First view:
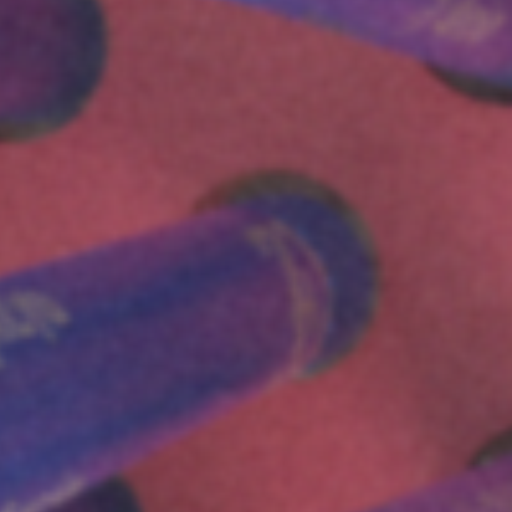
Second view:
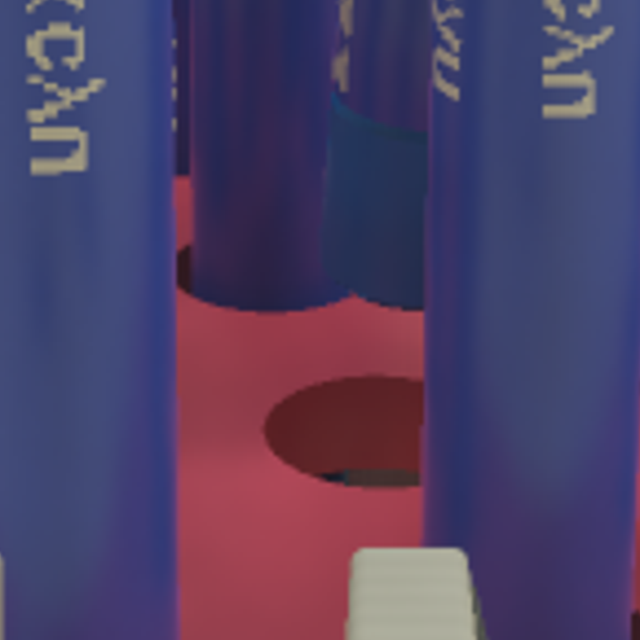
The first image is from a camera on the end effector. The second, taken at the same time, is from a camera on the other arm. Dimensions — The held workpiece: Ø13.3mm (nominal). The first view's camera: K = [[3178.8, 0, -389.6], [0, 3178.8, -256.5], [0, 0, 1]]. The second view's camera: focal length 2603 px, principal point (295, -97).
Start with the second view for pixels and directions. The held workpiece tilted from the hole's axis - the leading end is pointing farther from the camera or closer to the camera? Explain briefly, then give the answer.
If it were straight, the held workpiece would be seen about 65° from end-on
It's seen about 61° from end-on
Its back end leans 65 - 61 = 4° closer to the camera, so its leading end points farther from the camera
Answer: farther

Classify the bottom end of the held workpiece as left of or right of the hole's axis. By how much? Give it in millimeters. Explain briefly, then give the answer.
Leading end at (409, 272), hole at (380, 429)
Gap along the axis ≈ 11.4 mm
Pushed straight in, it lands at (406, 410)
Its miss has a component of 26.3 px right
Scale that way ≈ 13.54 px/mm
Offset = 26.3 / 13.54 = 1.9 mm
Answer: 1.9 mm right

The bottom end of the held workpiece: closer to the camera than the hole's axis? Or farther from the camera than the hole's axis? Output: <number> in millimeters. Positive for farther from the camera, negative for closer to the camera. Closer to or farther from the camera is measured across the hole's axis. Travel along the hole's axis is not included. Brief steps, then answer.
The second view: leading end at (409, 272), hole at (380, 429)
The first view: leading end at (288, 279), hole at (274, 275)
Let g be the gap along the axis, d the offset away from the second view's camera, and s the offset to the right in the second view
s ≈ 1.9 mm
In the second view it looks 11.4 mm out along the axis: 0.88 g + 0.48 d = 11.4
In the first view it looks -1.0 mm out along the axis: 0.21 g - 0.87 d - 0.45 s = -1.0
Solving: g = 11.4 mm, d = 2.9 mm
Answer: 2.9

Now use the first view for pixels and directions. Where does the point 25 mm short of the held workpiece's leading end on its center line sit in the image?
(202, 314)

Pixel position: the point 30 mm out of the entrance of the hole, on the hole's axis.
(184, 277)

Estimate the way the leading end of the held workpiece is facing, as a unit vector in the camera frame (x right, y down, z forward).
[0.43, 0.05, 0.90]

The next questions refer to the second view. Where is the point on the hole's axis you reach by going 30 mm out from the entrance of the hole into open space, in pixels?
(385, 48)

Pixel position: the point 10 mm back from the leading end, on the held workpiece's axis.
(420, 150)

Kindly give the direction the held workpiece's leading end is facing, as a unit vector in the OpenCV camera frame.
[-0.06, 0.93, 0.36]

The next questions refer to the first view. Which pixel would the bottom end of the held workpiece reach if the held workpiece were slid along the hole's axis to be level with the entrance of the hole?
(318, 277)
